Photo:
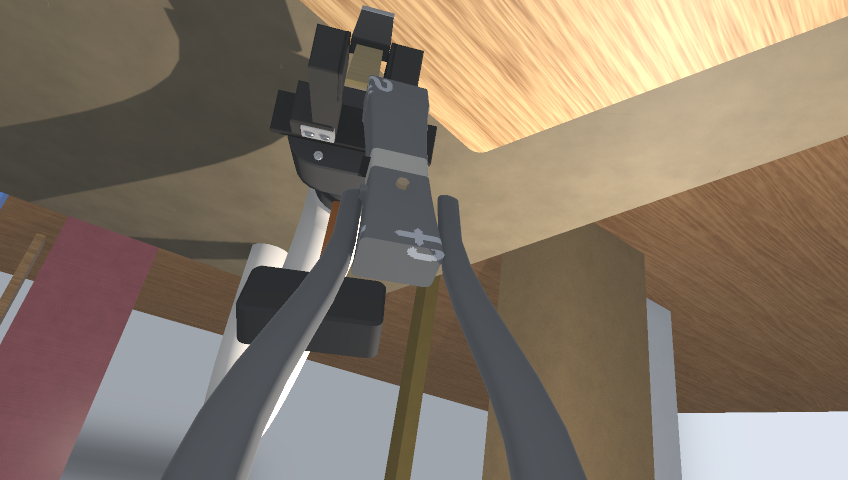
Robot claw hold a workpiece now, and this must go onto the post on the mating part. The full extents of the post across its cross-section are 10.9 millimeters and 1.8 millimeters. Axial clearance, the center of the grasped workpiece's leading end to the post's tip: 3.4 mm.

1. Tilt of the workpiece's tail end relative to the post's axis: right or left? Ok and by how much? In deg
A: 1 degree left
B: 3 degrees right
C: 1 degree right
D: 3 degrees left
B
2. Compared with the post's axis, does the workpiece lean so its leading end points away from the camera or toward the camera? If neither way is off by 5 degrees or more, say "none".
Toward
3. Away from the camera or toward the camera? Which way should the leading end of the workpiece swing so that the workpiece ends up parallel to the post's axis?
Away
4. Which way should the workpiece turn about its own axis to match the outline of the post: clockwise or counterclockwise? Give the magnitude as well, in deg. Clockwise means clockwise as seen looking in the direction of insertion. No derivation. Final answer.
2 degrees counterclockwise
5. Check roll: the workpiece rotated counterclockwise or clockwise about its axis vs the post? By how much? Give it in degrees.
2 degrees clockwise
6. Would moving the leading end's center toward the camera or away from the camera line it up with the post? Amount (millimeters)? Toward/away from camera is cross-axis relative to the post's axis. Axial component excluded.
0.4 mm toward
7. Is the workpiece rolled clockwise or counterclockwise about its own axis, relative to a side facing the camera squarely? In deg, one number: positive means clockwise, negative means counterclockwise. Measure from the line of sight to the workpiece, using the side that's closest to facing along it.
15
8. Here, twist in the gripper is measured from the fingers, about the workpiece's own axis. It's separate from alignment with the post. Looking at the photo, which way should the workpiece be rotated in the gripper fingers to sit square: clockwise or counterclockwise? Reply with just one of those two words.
counterclockwise
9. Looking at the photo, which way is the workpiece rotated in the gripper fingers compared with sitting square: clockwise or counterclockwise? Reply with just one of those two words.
clockwise
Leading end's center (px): [395, 95]
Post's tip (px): [361, 84]
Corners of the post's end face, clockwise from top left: [345, 78], [377, 86], [376, 91], [344, 83]
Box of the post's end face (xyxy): [344, 78, 377, 91]
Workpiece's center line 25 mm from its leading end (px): [395, 135]
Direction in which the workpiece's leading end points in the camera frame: [-0.05, -0.68, 0.73]
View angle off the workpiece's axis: 27 degrees
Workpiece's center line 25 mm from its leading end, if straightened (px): [393, 125]
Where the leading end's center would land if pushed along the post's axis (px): [395, 92]
